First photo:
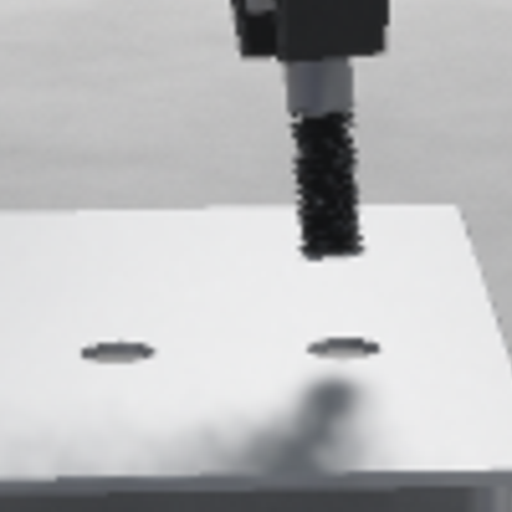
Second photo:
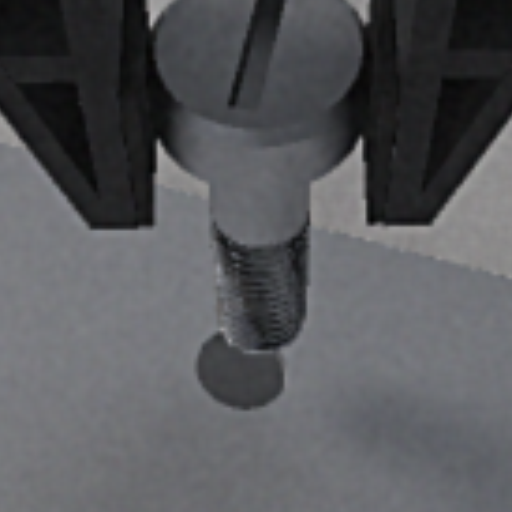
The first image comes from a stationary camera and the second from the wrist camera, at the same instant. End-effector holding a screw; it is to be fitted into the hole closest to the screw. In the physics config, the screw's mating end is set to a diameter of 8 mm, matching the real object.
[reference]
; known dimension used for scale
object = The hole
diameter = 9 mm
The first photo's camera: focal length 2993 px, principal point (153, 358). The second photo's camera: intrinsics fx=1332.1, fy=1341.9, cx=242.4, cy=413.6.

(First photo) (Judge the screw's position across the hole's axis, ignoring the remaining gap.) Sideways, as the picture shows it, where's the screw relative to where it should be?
Too far left
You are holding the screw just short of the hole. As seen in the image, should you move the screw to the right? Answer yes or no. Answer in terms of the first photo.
Yes
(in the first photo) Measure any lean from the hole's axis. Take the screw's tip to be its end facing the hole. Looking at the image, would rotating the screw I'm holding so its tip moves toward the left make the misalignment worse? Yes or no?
No
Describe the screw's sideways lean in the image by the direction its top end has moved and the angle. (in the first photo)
Left, 4.0°
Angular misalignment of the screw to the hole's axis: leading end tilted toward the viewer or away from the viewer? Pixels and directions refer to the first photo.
toward
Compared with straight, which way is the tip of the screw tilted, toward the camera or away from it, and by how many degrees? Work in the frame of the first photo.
Toward the camera, 9.0°
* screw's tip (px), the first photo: (332, 255)
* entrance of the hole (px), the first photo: (344, 348)
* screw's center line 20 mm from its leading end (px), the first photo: (319, 82)
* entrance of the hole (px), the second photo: (241, 368)
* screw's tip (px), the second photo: (260, 317)
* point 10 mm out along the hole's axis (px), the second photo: (258, 312)
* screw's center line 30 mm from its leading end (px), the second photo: (258, 91)
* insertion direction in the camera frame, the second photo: [-0.15, 0.47, 0.87]
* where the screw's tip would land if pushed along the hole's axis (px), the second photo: (241, 380)
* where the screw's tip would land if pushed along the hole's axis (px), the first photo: (332, 349)
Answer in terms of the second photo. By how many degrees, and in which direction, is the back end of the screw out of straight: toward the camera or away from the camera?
4.1°, toward the camera
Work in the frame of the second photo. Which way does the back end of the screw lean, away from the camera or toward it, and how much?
Toward the camera, 4.1 degrees.
